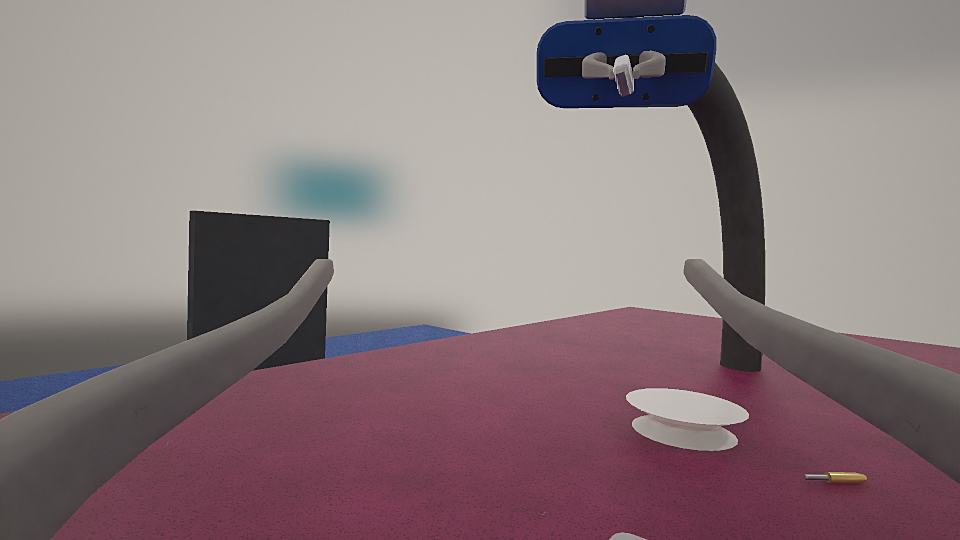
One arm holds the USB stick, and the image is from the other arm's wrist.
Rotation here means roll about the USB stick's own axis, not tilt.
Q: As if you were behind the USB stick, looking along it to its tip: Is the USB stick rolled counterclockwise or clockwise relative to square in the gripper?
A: clockwise
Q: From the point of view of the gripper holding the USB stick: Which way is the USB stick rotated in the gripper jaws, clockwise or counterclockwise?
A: clockwise
